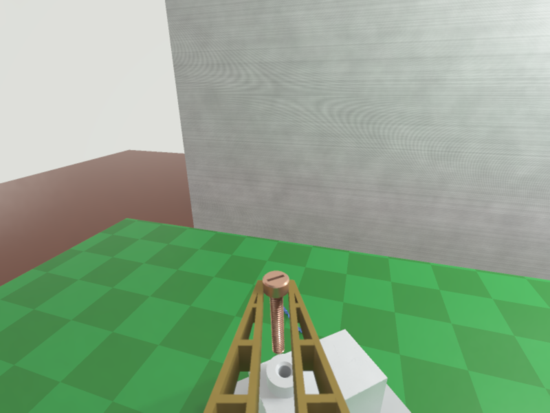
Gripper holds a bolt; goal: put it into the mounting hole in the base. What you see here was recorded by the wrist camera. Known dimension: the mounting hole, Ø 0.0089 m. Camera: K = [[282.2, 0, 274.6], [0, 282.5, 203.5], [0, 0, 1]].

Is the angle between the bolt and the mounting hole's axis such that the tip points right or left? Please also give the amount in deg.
right, 1°
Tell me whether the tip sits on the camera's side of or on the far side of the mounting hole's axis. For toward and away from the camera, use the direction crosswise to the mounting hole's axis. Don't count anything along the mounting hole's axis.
far side
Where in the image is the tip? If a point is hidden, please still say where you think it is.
(278, 349)
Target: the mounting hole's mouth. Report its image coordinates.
(284, 369)
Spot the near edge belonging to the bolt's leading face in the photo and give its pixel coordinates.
(278, 354)
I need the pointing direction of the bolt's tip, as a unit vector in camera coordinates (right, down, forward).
[0.03, 0.92, 0.38]
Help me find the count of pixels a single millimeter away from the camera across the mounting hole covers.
1.4
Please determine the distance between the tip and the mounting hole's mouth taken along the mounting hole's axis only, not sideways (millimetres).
16.1 mm
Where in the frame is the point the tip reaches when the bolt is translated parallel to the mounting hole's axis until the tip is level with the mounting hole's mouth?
(278, 367)
